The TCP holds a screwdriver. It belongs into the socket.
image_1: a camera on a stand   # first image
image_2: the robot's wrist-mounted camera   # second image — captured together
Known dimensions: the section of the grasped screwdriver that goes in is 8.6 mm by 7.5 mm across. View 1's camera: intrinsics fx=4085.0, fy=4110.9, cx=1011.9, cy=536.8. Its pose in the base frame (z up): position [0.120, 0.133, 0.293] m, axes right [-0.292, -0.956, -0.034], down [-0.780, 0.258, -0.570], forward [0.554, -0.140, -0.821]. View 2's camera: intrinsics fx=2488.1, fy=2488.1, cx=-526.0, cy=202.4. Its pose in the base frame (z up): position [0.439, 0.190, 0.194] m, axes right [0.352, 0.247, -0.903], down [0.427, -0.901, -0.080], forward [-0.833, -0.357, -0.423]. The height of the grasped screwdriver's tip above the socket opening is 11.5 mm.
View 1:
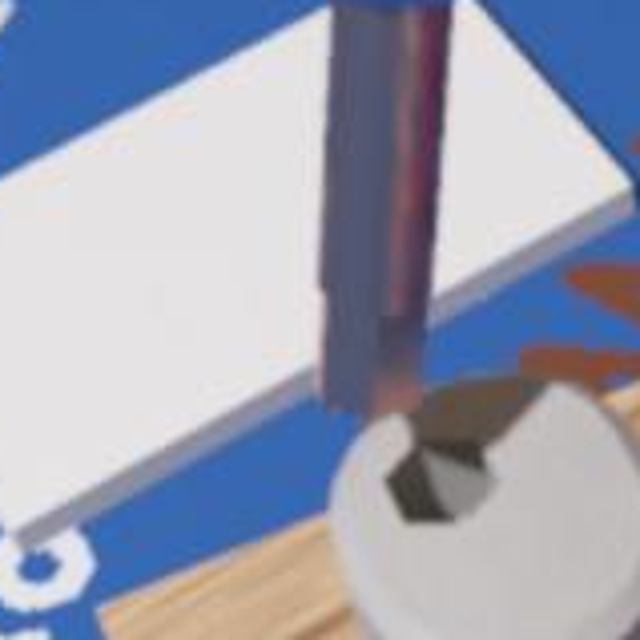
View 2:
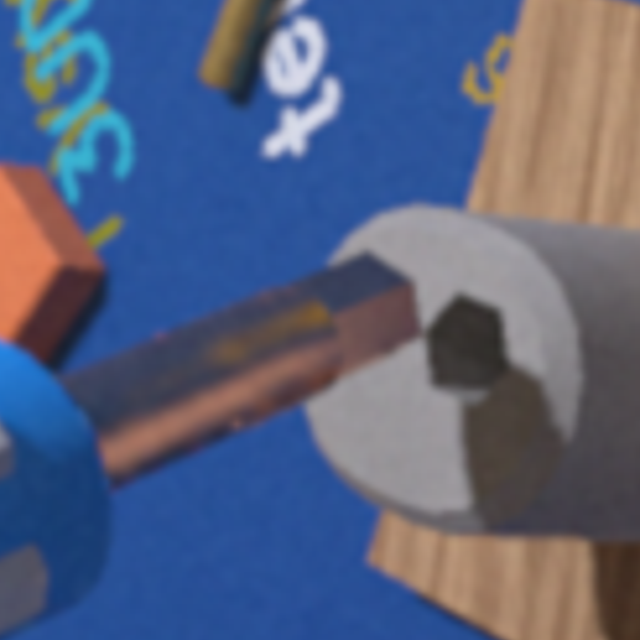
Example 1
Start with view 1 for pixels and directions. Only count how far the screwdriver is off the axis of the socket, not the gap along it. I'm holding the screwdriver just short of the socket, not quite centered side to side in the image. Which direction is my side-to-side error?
Leftward.
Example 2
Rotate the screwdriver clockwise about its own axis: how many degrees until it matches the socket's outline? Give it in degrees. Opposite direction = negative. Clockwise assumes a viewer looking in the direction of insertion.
-16
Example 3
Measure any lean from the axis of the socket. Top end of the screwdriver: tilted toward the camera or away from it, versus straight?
Away
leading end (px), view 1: (367, 394)
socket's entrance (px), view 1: (441, 481)
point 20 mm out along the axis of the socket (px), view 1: (400, 319)
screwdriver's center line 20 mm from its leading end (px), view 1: (382, 165)
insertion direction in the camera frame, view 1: [0.03, 0.57, 0.82]
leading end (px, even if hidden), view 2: (380, 303)
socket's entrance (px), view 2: (465, 348)
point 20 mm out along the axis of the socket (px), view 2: (268, 333)
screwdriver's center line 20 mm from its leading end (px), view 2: (201, 383)
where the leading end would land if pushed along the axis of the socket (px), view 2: (492, 312)
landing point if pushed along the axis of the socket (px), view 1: (392, 484)
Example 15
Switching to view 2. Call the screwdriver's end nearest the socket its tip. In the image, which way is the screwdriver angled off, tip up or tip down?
Tip up
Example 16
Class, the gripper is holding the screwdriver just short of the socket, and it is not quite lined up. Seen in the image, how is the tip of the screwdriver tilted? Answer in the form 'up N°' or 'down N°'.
up 20°
